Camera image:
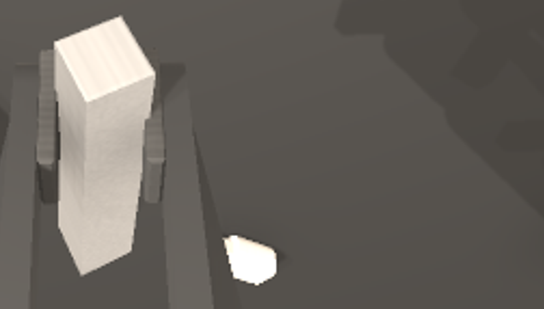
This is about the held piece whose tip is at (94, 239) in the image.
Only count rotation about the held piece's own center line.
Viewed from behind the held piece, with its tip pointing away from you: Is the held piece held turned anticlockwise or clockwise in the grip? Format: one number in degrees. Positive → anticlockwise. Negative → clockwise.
25
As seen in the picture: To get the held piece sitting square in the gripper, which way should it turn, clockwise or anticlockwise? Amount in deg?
Clockwise, 25°
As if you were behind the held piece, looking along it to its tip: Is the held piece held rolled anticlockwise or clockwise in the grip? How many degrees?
Anticlockwise, 25°
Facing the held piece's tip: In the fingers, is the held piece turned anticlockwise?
No
